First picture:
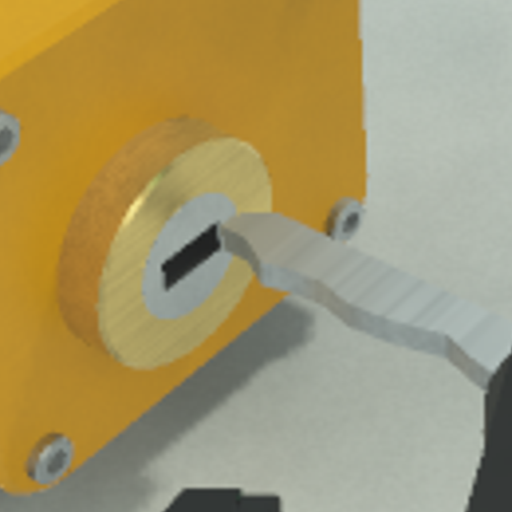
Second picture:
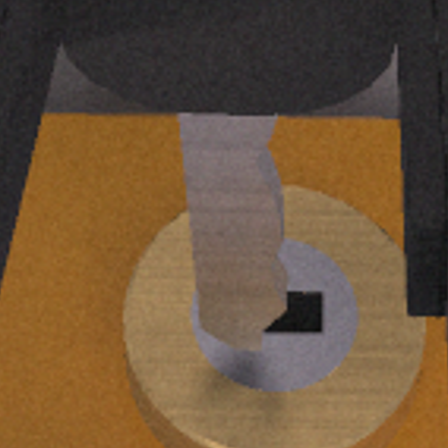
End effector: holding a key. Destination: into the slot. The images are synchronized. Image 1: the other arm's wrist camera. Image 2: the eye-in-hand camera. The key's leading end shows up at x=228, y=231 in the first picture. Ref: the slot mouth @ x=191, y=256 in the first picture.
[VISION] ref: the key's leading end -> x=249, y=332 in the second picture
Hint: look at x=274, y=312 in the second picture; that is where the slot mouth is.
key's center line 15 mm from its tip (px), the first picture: x=361, y=294
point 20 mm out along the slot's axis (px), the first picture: x=359, y=347
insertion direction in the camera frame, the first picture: [-0.82, -0.39, 0.42]
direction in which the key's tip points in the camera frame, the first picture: [-0.84, -0.36, 0.40]
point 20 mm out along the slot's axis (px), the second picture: x=281, y=168
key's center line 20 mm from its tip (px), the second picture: x=239, y=186
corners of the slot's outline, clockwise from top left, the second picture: x=225, y=290, x=322, y=292, x=324, y=334, x=225, y=332
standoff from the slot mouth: 3.2 mm
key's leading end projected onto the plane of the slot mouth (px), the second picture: x=248, y=353
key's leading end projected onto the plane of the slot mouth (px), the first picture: x=202, y=217
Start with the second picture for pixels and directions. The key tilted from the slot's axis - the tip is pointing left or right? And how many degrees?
2.6° right
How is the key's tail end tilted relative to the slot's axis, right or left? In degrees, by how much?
2.6° left
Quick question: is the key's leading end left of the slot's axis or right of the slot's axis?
left
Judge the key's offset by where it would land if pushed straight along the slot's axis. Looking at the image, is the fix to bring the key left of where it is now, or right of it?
The fix is to bring it right.
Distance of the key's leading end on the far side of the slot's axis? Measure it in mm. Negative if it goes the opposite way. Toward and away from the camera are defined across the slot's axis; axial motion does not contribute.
-3.4
